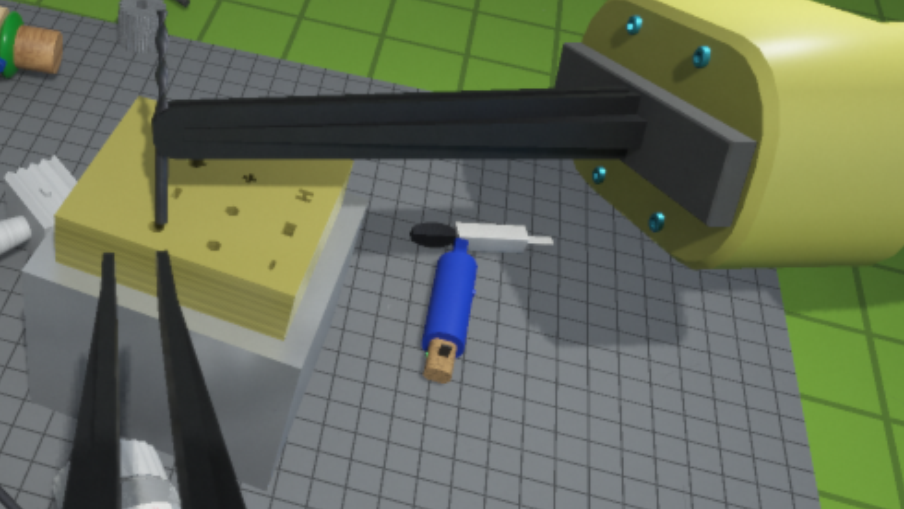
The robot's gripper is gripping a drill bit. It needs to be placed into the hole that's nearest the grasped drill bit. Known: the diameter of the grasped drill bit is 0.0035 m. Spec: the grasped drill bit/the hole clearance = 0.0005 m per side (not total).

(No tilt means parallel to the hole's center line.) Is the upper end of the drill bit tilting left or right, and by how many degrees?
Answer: Left, 5 degrees
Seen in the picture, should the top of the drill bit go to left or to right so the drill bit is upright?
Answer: right
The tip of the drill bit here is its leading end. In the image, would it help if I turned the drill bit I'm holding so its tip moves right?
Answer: No
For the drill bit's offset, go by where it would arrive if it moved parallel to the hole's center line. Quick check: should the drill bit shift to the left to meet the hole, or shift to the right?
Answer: It should shift to the left.
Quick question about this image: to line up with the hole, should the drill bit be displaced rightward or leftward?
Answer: It should be displaced leftward.
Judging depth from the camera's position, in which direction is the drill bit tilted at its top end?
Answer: Away from the camera's position
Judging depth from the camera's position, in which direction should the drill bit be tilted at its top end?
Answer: Toward the camera's position
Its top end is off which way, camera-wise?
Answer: Away from the camera.
